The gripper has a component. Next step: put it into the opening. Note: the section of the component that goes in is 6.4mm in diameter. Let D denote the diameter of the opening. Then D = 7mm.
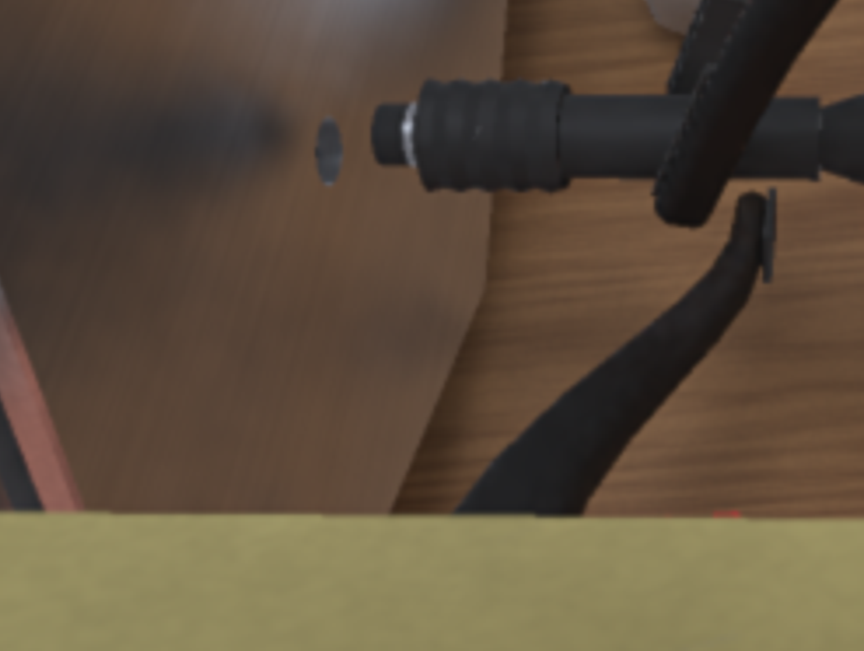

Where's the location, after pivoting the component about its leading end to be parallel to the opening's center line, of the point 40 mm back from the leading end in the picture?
(774, 138)
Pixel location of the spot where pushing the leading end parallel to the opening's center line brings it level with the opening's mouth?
(330, 134)
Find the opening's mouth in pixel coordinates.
(329, 151)
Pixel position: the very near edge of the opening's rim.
(315, 151)
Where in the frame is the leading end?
(380, 134)
